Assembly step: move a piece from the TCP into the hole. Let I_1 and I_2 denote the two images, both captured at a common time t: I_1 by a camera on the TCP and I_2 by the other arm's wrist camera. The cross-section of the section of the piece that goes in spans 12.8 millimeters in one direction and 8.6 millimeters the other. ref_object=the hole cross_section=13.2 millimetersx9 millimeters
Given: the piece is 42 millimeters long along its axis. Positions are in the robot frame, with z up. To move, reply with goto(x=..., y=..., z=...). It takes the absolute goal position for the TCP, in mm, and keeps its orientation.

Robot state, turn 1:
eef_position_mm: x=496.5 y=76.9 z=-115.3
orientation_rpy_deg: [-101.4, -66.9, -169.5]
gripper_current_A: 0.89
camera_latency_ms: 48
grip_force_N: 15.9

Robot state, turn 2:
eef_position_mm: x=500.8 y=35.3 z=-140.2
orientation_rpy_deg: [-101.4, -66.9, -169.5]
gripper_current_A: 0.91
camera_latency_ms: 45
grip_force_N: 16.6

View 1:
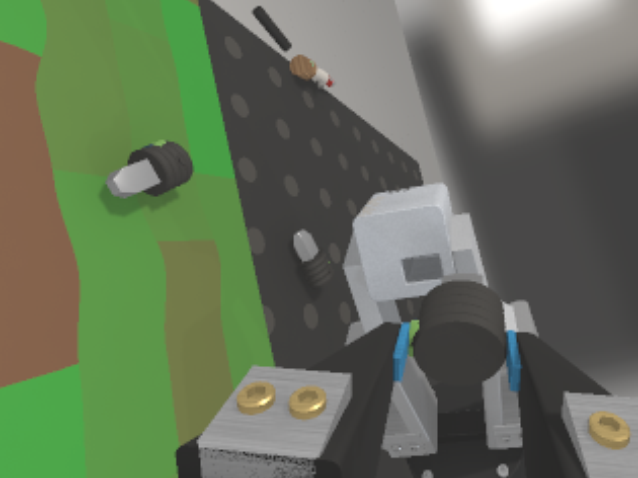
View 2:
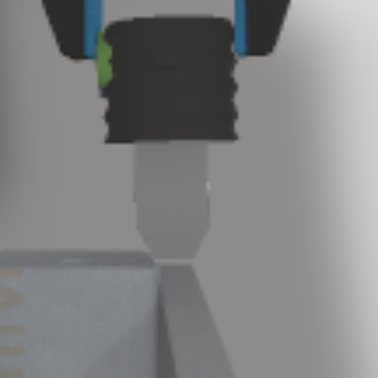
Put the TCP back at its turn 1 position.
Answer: goto(x=496.5, y=76.9, z=-115.3)
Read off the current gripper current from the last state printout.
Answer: 0.91 A
